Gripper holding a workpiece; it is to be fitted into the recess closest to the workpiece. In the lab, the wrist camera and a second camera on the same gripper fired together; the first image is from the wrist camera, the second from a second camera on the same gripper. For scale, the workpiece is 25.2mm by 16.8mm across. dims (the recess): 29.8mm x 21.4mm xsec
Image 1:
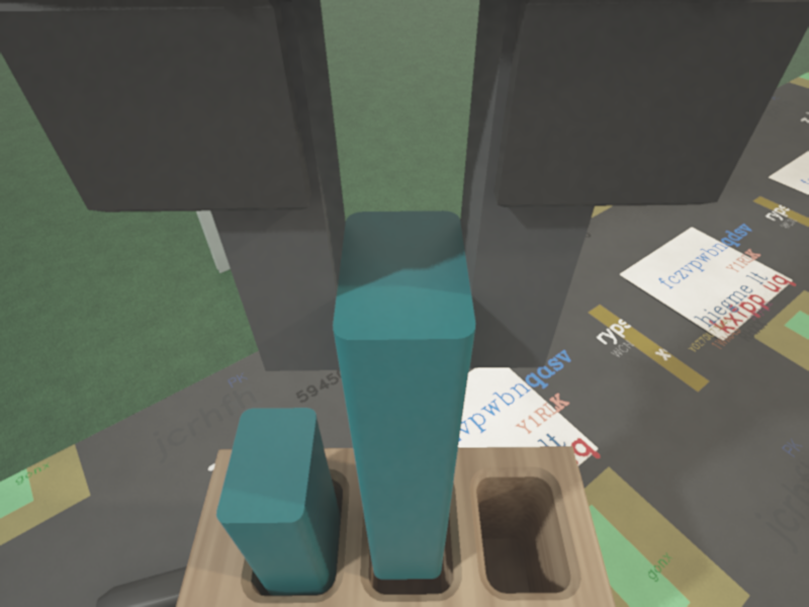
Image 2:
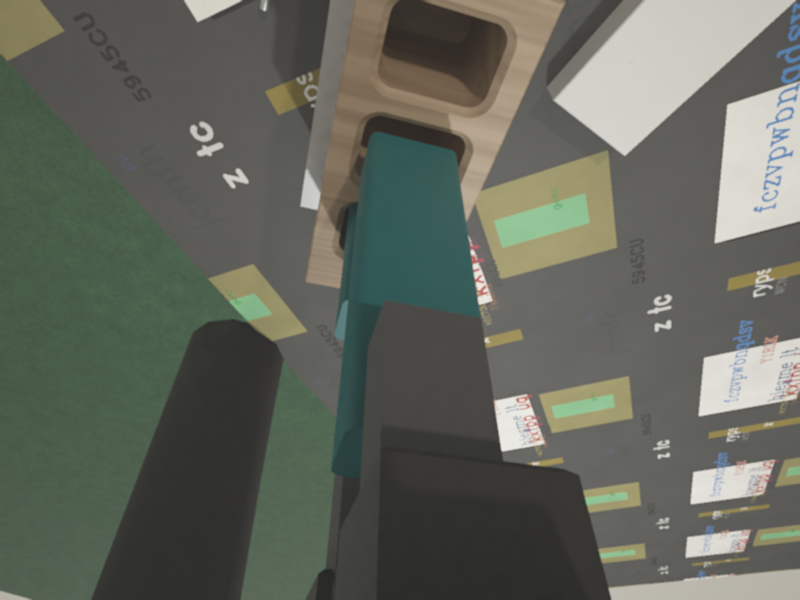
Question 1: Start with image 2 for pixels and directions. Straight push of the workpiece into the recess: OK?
Yes. It's lined up and straight, so slide it straight in.

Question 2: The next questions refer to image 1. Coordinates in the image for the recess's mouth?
(410, 528)

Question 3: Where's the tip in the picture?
(406, 525)

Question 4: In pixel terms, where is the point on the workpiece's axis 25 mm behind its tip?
(406, 483)

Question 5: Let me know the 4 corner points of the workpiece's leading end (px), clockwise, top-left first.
(376, 479), (436, 479), (441, 578), (373, 579)

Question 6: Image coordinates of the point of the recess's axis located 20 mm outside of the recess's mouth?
(411, 496)

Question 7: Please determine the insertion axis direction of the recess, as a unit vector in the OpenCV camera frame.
[0.00, 0.70, 0.71]

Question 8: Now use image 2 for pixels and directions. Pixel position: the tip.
(407, 167)

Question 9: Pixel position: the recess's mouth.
(409, 162)

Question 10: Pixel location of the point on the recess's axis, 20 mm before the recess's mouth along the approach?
(411, 202)

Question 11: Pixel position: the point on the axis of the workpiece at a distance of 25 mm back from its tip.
(408, 219)

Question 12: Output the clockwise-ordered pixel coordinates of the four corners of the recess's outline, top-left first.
(367, 115), (471, 141), (446, 203), (352, 181)

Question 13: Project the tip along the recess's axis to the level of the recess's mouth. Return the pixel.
(407, 164)

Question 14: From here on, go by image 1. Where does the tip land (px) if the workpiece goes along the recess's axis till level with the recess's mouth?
(406, 527)
